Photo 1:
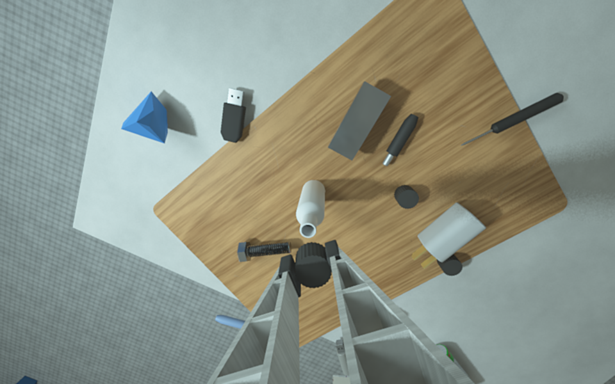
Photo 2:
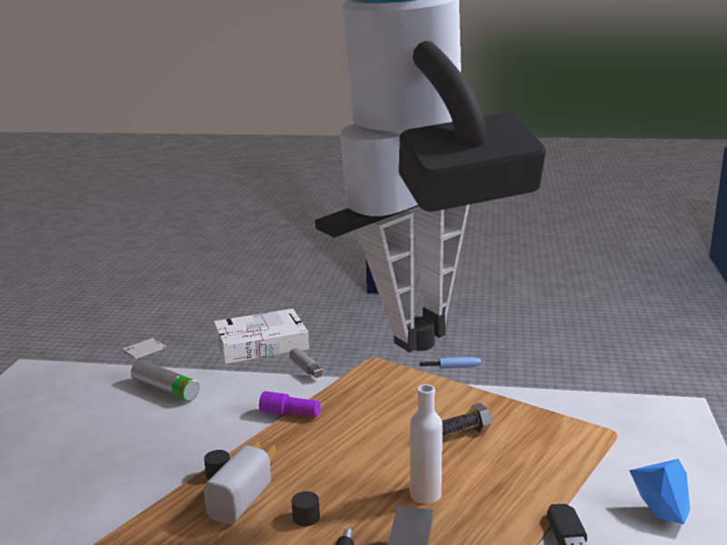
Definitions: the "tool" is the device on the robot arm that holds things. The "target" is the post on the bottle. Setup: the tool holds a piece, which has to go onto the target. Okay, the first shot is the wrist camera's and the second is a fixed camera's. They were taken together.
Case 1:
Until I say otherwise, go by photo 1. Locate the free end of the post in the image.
[308, 230]
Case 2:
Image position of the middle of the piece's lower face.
[312, 257]
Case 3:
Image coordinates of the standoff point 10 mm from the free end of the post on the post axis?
[306, 238]
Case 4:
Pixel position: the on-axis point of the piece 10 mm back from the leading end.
[313, 267]
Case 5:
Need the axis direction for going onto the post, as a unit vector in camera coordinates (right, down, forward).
[0.08, -0.33, 0.94]
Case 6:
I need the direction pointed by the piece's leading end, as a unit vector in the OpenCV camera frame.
[0.00, -0.26, 0.96]
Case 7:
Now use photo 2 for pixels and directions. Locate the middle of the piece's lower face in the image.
[420, 343]
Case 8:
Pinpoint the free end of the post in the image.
[426, 388]
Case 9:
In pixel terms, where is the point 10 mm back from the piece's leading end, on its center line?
[419, 329]
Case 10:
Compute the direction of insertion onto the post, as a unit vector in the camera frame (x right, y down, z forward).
[0.02, 0.93, 0.37]
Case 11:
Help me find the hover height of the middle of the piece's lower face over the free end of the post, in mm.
33.5 mm
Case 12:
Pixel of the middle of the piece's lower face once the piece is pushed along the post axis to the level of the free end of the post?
[420, 391]
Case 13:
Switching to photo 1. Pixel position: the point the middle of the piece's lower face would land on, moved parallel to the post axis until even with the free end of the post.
[314, 228]
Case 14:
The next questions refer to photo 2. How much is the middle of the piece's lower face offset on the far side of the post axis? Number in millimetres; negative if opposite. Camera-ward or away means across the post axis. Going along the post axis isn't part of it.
-3.2
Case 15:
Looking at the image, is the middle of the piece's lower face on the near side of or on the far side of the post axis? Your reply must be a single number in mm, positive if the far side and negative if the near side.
-3.2
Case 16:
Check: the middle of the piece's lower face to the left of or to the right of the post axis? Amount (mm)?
Left, 3.6 mm
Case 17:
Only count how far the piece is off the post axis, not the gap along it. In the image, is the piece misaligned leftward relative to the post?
Yes
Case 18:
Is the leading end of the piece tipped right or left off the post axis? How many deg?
Right, 3°
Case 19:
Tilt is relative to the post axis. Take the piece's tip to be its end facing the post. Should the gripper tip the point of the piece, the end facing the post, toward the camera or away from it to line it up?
Toward the camera
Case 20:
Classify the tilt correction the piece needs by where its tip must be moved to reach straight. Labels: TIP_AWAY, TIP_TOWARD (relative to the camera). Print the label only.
TIP_TOWARD
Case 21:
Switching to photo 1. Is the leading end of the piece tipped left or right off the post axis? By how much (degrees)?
Left, 4°
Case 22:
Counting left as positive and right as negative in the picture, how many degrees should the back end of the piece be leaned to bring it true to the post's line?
4°
